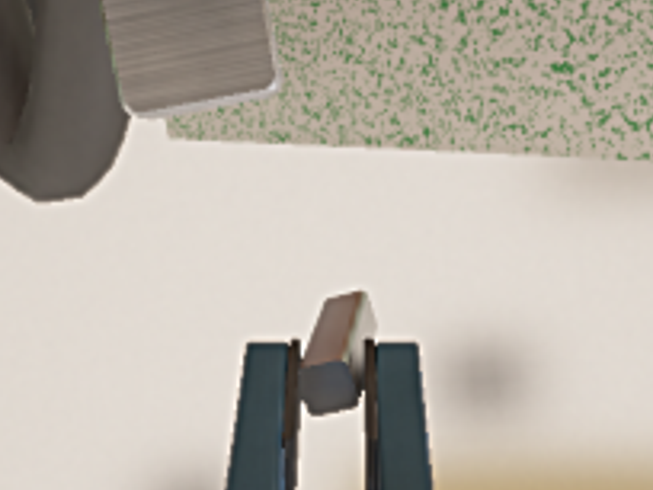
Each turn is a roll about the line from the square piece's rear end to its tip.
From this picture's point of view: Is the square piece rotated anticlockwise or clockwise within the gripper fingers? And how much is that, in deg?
17.6 degrees anticlockwise
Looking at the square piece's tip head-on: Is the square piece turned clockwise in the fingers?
Yes
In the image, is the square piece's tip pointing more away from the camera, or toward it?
Away
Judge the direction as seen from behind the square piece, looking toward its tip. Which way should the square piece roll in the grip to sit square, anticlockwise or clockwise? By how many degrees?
17.6 degrees clockwise
